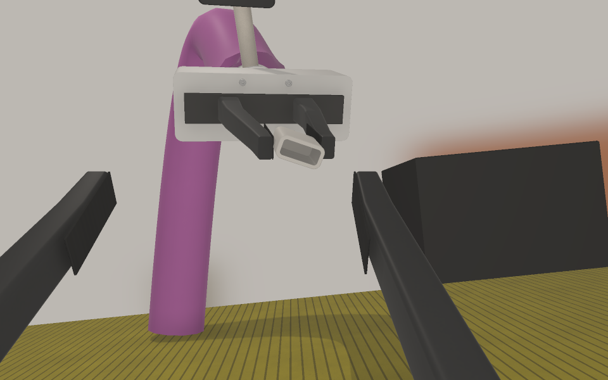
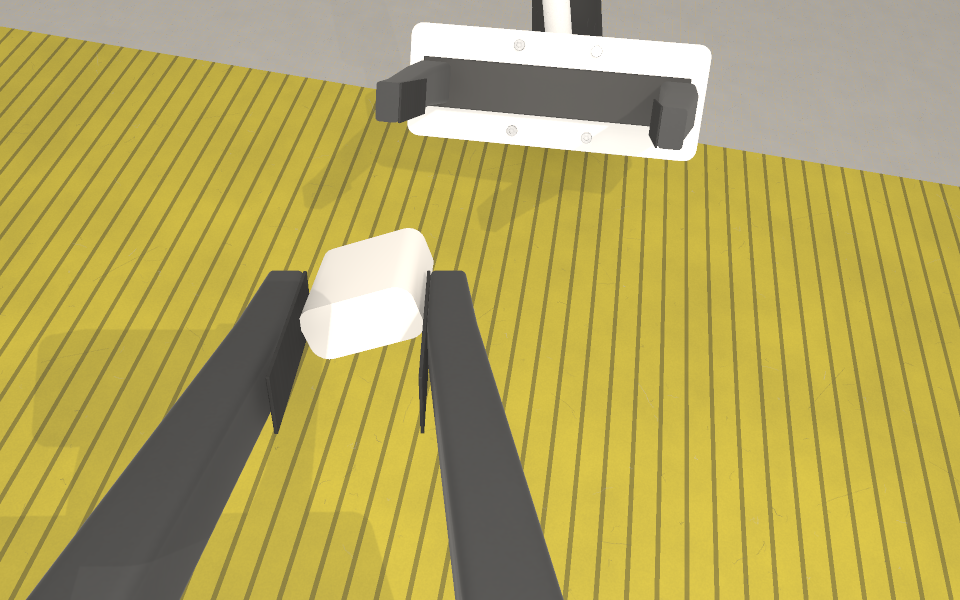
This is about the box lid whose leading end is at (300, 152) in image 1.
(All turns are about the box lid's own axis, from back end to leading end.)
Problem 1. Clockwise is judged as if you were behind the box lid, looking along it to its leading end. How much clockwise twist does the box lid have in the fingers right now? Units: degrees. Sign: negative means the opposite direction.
-19
